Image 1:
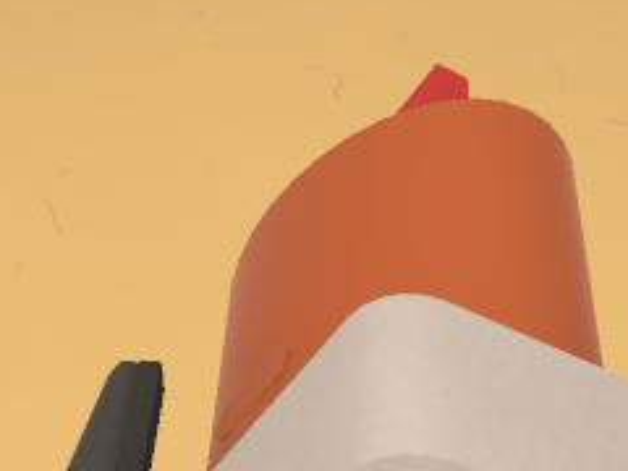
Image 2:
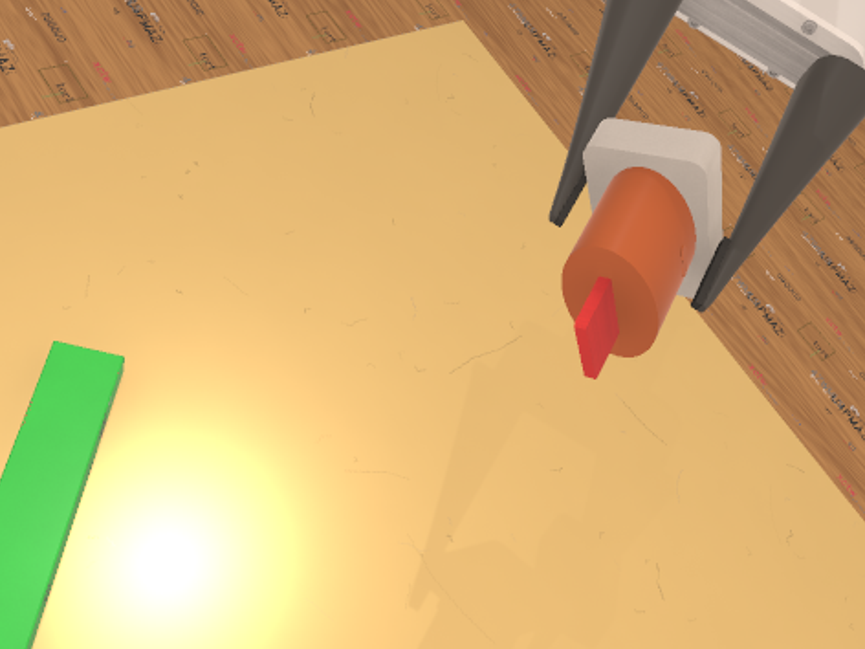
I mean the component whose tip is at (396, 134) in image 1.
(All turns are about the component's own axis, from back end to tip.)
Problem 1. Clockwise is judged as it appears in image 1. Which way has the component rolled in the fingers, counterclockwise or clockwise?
Clockwise
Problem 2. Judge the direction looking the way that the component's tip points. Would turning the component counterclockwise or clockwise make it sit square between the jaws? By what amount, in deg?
Counterclockwise, 30°
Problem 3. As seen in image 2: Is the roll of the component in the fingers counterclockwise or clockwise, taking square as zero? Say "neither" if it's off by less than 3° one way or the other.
Counterclockwise
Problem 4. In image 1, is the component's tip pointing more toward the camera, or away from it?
Away
